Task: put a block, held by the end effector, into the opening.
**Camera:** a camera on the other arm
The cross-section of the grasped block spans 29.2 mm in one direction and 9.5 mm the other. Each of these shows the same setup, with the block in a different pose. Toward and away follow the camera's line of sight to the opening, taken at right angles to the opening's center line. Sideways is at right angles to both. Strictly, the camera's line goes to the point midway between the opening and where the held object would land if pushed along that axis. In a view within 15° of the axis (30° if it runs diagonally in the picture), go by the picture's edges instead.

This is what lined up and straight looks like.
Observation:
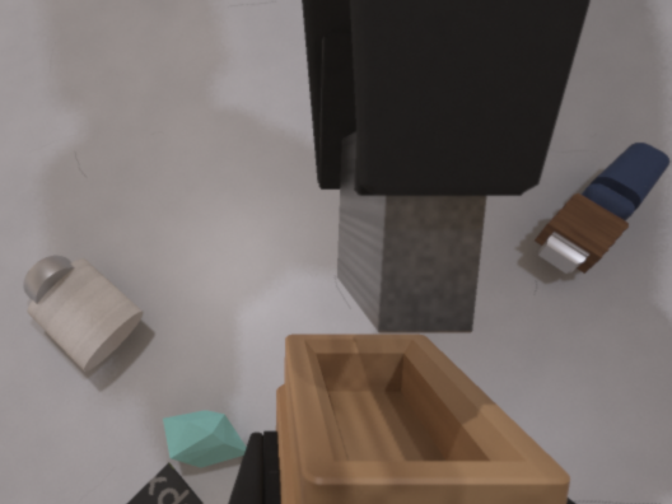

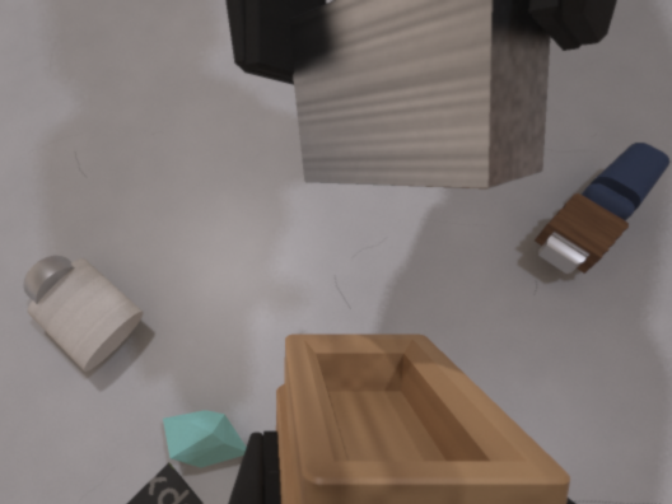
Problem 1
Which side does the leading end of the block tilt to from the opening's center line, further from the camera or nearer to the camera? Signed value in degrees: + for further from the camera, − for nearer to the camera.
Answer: 8
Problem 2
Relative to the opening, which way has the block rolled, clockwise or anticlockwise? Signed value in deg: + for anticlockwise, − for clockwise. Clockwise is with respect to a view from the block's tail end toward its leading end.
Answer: 33
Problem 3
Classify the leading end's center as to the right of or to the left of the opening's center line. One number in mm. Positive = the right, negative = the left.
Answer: 1
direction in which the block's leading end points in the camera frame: [0.14, 0.93, 0.35]

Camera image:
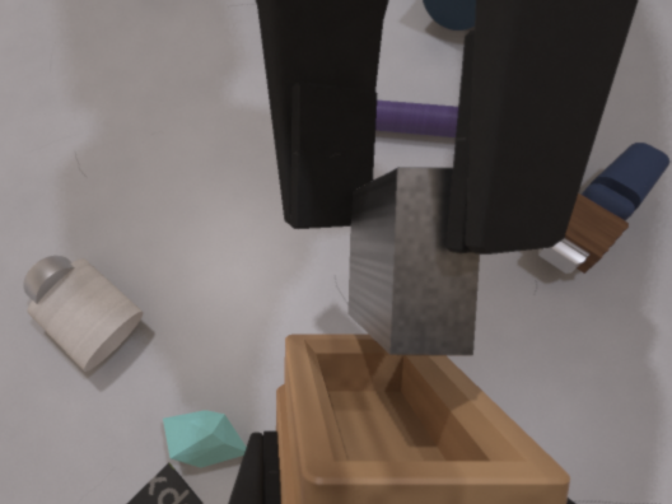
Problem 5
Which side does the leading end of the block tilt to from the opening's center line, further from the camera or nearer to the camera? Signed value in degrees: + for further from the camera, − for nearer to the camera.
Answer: -6
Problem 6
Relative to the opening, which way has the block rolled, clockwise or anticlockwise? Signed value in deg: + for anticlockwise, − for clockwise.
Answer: 0
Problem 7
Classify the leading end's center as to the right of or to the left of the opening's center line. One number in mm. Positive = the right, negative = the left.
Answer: 1
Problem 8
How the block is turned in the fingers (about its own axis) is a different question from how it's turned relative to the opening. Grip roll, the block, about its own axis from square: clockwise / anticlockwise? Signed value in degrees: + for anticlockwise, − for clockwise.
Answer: -30
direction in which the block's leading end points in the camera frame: [0.00, 0.99, 0.14]

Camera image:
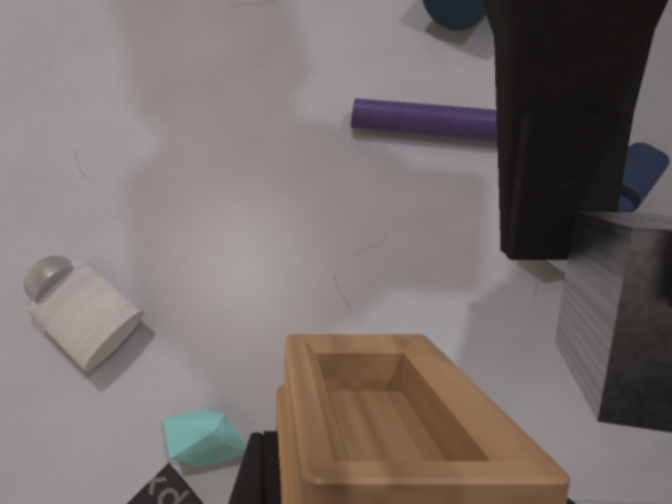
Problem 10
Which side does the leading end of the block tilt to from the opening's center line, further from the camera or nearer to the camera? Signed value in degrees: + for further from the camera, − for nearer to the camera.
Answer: 0
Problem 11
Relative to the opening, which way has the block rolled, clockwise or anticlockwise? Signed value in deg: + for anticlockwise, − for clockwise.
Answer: -22
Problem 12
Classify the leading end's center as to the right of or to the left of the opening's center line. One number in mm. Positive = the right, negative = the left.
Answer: 27
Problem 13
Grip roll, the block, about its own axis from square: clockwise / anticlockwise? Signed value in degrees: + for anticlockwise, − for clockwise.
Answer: -23
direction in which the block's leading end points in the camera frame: [0.00, 0.97, 0.25]

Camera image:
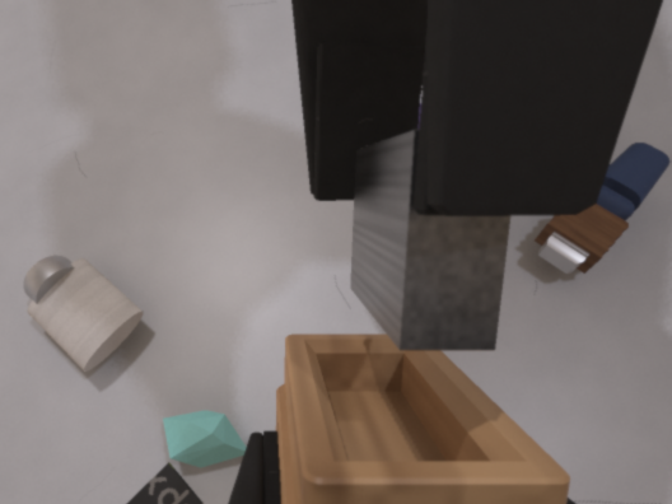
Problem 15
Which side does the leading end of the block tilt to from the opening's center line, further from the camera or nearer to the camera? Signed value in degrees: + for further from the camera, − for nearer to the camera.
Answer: 0
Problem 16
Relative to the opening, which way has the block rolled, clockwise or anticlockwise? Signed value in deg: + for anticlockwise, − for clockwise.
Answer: 0
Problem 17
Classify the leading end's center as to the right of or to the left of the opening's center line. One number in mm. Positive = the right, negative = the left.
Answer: 2
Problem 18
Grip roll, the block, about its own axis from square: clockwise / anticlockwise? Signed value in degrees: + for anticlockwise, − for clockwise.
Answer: -10
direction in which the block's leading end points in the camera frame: [0.00, 0.97, 0.24]

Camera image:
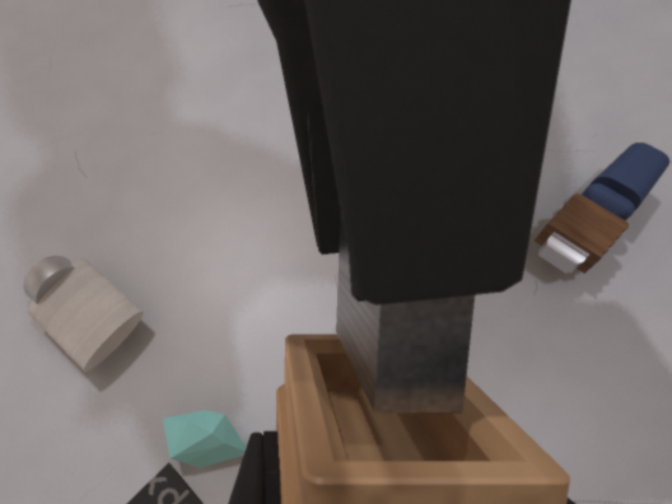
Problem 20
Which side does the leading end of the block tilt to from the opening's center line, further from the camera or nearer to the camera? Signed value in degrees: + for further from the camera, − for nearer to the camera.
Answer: 0
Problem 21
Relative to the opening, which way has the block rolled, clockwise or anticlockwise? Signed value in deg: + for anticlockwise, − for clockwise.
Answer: 0
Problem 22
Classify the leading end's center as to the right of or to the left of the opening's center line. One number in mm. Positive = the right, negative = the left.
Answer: 0
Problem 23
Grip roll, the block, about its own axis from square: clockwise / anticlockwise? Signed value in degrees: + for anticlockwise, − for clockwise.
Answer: 0
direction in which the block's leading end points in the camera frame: [0.00, 0.97, 0.24]

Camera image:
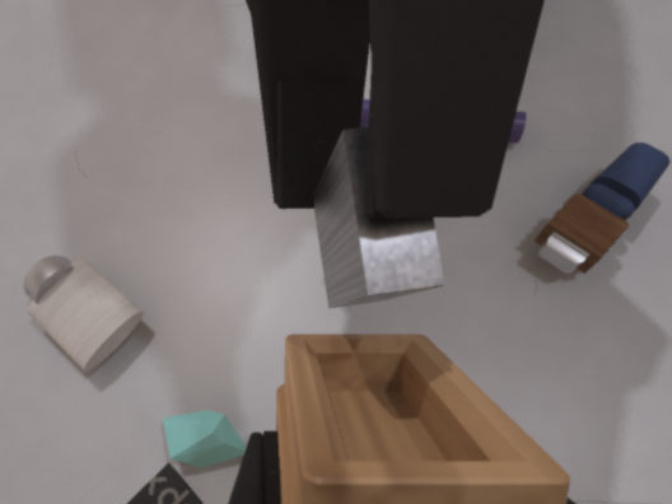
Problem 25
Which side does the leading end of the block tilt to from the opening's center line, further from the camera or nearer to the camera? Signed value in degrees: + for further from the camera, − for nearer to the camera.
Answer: -15
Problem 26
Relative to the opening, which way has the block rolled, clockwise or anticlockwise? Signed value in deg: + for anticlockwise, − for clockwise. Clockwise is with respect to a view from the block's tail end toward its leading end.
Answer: 3
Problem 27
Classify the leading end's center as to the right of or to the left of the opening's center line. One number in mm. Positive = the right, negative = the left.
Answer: -2
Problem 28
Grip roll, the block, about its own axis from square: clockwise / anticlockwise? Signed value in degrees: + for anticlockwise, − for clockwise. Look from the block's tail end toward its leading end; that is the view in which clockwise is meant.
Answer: -14
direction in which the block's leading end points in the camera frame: [0.14, 0.99, -0.05]

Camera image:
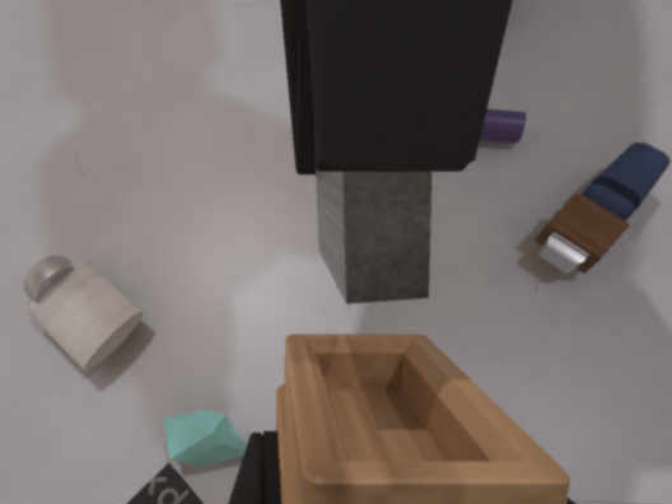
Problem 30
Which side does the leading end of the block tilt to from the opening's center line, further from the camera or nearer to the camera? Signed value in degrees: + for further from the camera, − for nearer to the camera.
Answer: 5
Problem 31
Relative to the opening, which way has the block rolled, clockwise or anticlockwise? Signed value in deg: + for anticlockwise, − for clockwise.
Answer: 0
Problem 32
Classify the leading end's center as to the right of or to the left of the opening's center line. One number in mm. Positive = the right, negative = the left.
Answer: -4
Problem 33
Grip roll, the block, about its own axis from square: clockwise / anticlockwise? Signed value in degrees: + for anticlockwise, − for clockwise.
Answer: 0
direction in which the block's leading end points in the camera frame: [0.08, 0.95, 0.31]
